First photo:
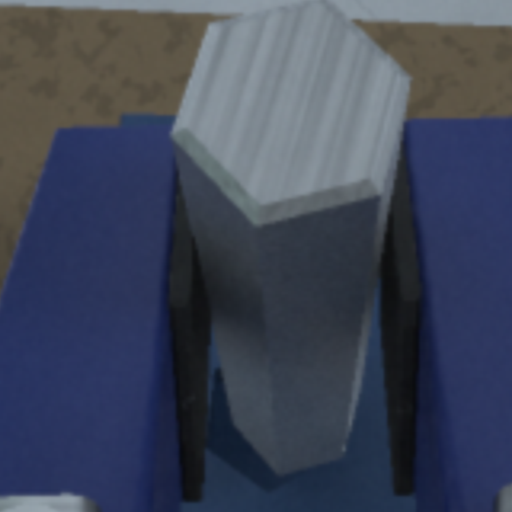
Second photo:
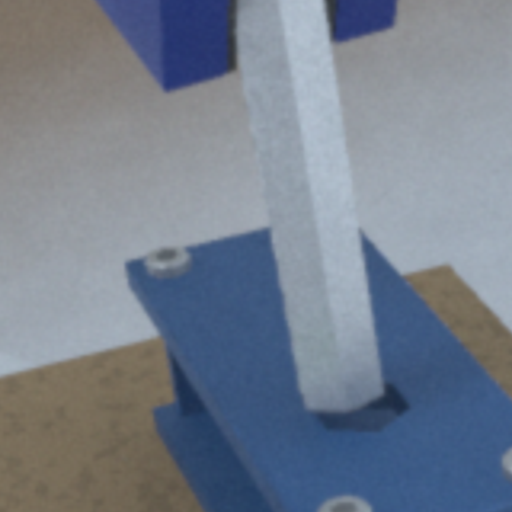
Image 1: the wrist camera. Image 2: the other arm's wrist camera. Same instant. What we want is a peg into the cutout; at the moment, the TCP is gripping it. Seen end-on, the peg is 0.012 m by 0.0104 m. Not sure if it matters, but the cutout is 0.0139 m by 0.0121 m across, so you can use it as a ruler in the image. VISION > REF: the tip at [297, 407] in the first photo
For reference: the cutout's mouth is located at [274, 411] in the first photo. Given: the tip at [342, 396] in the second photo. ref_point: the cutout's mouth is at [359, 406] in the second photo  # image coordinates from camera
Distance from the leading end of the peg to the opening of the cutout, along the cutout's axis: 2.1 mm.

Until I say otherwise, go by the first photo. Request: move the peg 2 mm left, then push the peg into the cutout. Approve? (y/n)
No. Swing the peg's back end 6.1° farther from the camera, pivoting on its tip. Turn it 12.2° counterclockwise, as seen from its back end. Then make that move, and push it straight in.
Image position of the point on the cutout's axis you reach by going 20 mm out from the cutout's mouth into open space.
[263, 340]
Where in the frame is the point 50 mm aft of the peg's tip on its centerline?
[294, 261]
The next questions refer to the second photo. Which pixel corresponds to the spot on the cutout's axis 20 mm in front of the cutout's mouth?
[346, 264]
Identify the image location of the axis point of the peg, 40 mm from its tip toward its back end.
[288, 81]
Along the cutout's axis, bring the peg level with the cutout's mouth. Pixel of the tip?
[343, 410]
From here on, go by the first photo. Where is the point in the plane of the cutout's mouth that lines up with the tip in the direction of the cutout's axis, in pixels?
[297, 414]
